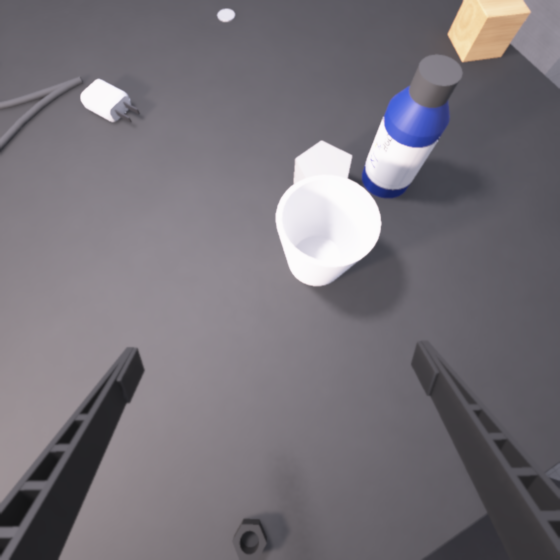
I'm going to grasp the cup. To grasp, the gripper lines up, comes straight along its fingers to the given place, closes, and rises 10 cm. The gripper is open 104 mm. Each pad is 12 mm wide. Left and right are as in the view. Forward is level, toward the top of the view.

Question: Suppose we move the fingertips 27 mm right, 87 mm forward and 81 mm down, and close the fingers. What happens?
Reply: It's held firmly, and lifts cleanly.

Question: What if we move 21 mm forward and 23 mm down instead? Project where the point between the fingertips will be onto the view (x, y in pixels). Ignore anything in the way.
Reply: (279, 314)

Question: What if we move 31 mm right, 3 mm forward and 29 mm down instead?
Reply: (343, 354)
